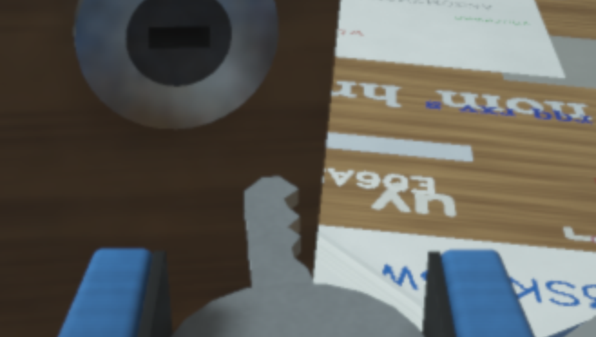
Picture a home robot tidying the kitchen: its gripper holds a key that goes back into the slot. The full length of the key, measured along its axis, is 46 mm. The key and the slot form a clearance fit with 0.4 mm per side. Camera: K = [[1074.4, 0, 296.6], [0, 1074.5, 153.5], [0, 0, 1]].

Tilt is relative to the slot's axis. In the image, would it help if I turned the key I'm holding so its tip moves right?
No
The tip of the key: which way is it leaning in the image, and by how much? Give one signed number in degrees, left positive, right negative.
-8.7°
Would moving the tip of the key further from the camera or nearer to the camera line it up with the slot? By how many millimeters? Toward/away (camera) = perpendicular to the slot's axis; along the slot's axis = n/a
17 mm nearer
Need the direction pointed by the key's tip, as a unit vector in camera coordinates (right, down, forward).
[-0.09, -0.48, 0.87]
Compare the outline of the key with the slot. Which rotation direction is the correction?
Clockwise
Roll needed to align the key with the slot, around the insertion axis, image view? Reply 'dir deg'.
cw 5.1
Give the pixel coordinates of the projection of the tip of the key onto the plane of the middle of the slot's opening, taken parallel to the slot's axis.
(251, 143)
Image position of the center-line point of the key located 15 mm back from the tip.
(281, 256)
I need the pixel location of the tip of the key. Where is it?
(271, 184)
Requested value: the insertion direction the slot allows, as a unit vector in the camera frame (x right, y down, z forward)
[-0.25, -0.46, 0.85]
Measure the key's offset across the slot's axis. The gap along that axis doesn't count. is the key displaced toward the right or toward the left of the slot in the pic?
toward the right
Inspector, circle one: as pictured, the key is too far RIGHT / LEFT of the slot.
Right
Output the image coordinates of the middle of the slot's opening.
(179, 37)
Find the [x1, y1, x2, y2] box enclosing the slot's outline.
[148, 25, 210, 49]
